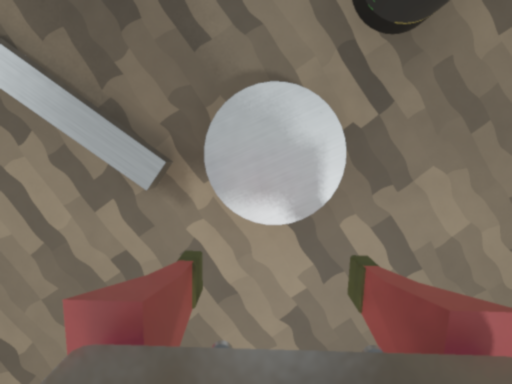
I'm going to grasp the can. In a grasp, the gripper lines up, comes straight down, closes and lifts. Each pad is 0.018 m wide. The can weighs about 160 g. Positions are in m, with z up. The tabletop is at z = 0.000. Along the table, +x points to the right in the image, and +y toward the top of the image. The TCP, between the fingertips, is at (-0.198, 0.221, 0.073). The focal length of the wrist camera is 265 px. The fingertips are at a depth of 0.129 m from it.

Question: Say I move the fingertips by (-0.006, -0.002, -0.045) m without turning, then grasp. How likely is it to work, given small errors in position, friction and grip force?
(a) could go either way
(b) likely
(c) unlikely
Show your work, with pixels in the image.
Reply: Open fingertips: (208, 243) and (316, 246)
Their height above the table: 0.027 m
Way in: clear.
Between the pads: nothing. They close 0.007 m to the side of it.
Answer: c
